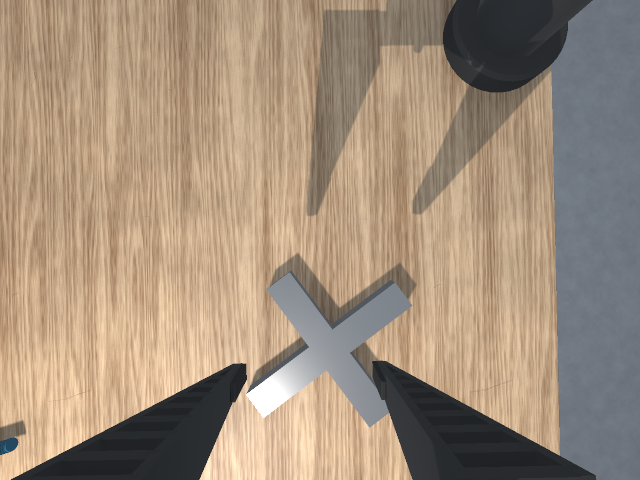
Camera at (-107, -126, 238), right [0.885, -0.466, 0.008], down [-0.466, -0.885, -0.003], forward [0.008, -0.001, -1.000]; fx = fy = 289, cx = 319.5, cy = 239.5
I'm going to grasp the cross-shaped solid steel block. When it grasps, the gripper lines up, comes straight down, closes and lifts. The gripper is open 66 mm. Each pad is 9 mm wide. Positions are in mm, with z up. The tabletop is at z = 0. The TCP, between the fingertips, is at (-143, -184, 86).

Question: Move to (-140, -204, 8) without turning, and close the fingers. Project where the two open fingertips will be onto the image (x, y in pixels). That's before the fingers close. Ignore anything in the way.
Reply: (285, 347) and (368, 345)

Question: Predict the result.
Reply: It's held firmly, and lifts cleanly.
